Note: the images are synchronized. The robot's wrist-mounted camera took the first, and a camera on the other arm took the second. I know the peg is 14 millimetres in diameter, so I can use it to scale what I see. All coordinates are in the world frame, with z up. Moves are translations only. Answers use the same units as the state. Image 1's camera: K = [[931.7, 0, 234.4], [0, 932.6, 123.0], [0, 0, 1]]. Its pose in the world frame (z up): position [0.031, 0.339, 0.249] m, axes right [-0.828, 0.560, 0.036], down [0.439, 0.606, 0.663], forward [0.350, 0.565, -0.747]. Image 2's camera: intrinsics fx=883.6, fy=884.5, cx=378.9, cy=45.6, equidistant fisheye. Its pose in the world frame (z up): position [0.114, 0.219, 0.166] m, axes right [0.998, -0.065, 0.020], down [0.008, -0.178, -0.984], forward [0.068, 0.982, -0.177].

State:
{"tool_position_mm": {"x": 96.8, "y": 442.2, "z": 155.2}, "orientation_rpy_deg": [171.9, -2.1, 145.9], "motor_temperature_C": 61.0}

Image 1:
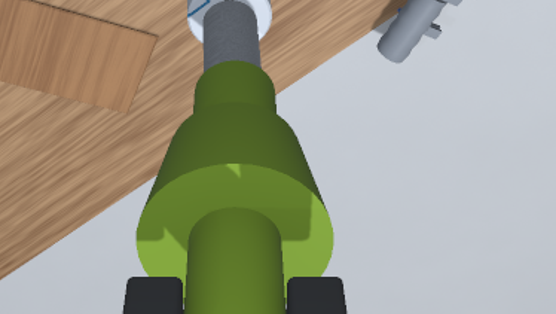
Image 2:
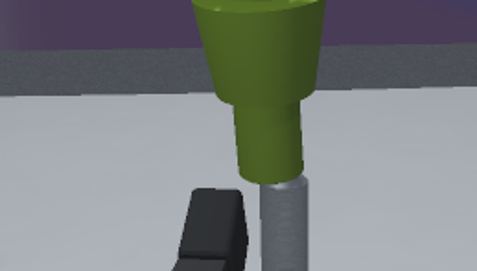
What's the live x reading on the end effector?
96.8
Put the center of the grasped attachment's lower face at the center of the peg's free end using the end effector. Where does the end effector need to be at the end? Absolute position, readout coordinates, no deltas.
{"x": 100.1, "y": 447.1, "z": 152.4}
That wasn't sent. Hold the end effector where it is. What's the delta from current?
{"x": 0.0, "y": 0.0, "z": 0.0}
